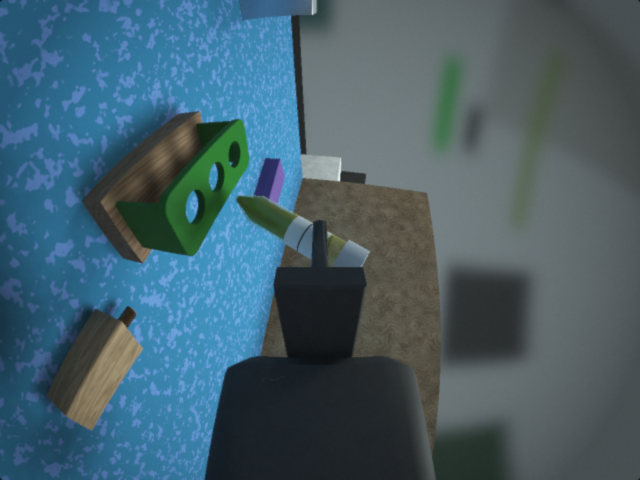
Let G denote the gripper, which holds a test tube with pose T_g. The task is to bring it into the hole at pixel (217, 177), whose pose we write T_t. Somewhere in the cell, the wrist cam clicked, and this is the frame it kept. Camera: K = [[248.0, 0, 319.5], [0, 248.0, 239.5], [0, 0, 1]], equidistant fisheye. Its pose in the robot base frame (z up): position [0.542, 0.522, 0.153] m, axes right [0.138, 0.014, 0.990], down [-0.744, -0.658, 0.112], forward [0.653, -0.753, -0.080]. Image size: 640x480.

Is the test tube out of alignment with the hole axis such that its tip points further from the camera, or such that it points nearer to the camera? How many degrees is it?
12.2° further

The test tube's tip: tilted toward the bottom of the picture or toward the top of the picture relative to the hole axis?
up

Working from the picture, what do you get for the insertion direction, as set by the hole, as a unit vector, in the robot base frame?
[0.00, 0.00, -1.00]

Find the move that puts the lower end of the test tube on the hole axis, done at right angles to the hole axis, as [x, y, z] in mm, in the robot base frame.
[-3.1, 20.5, 0.0]

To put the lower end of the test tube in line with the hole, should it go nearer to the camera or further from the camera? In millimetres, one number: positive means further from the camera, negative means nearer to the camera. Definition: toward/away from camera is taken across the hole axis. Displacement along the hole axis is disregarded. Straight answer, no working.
-15.2

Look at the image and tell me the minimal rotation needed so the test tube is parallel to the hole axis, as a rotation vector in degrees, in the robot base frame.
[-9, 22, 0]

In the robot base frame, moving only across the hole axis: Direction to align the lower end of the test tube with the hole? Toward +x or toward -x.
-x

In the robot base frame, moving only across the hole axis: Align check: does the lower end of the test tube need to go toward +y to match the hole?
yes

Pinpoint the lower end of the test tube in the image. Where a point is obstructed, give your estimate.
[237, 198]

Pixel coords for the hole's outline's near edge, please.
[209, 176]

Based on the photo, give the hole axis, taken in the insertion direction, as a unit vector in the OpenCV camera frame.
[-0.99, -0.11, 0.08]

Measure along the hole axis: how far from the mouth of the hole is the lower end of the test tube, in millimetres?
9.8 mm

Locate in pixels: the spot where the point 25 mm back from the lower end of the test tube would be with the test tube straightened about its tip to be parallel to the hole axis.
[270, 200]

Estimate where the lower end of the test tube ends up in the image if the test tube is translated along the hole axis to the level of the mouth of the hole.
[225, 197]
